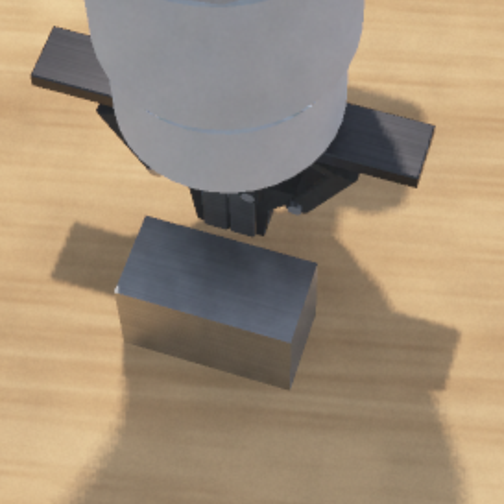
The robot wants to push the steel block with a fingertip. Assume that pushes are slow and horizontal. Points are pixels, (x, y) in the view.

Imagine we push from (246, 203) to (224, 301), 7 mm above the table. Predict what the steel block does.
It slides along with almost no turn.

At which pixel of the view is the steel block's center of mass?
(218, 303)

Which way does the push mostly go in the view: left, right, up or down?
down
